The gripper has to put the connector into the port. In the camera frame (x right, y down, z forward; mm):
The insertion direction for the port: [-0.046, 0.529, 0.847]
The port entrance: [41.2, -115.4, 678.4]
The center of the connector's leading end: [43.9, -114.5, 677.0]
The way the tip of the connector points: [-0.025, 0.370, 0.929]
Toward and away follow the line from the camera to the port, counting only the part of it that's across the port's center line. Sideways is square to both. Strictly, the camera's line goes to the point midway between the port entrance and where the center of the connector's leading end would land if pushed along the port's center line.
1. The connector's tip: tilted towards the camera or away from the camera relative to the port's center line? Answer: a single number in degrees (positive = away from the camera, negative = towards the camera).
+10
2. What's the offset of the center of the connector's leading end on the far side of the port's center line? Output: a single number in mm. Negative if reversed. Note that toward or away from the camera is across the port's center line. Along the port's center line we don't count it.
-1.0
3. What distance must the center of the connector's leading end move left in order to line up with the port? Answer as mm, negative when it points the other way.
+2.9
